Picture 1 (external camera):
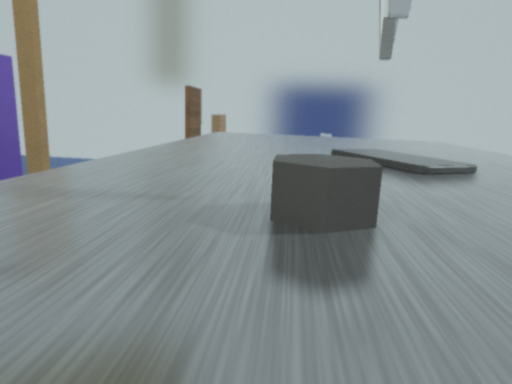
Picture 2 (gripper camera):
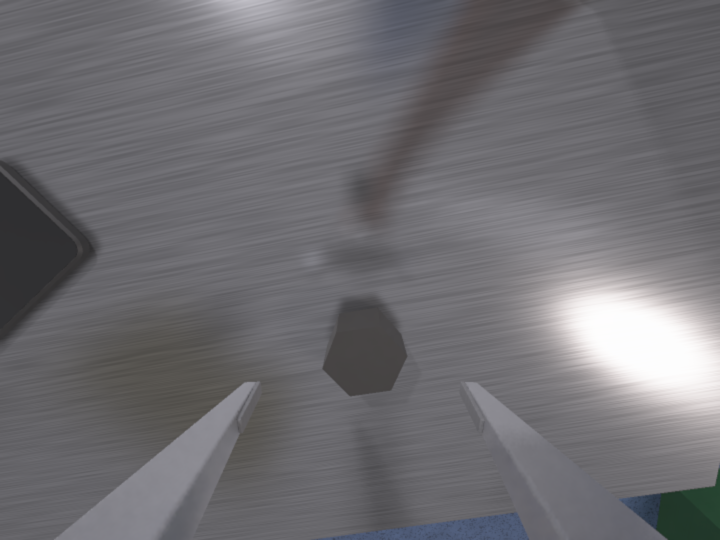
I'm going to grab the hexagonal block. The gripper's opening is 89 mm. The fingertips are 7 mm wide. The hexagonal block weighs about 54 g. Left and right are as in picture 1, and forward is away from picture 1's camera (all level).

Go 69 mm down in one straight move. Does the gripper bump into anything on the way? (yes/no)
no
